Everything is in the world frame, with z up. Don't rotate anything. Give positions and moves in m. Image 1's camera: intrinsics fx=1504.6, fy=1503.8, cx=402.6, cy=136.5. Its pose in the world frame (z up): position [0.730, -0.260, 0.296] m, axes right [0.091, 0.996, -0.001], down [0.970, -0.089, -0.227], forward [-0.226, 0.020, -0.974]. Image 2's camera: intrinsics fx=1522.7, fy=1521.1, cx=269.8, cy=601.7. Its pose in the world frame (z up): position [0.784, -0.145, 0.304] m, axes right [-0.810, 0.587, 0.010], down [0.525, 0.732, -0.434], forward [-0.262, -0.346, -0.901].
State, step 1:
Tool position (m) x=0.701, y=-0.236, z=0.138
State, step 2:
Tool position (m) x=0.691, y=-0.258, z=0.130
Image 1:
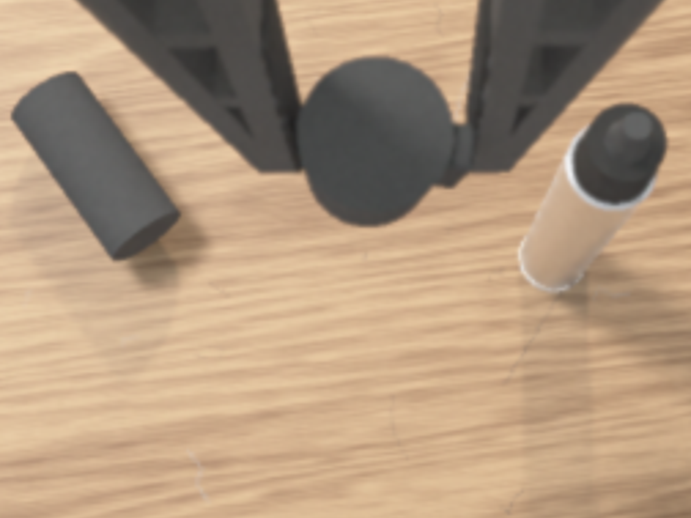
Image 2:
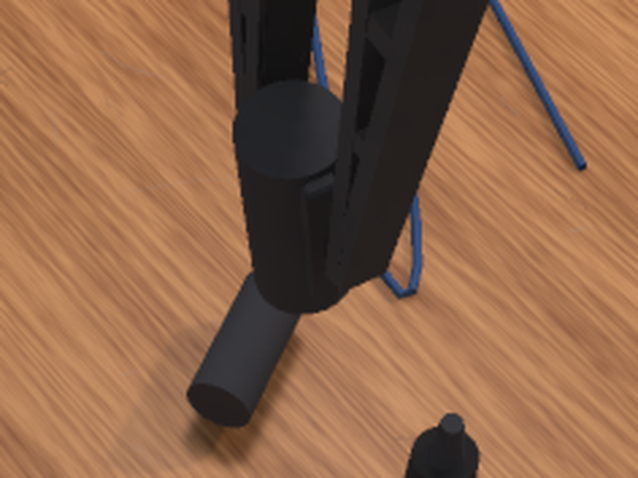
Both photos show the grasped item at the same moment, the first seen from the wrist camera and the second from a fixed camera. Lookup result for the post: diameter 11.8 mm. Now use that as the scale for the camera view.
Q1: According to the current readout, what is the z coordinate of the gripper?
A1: 0.130 m
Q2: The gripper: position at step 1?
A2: x=0.701, y=-0.236, z=0.138
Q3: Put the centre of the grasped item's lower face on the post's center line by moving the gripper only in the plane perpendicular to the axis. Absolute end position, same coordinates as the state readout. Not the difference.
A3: x=0.689, y=-0.224, z=0.130
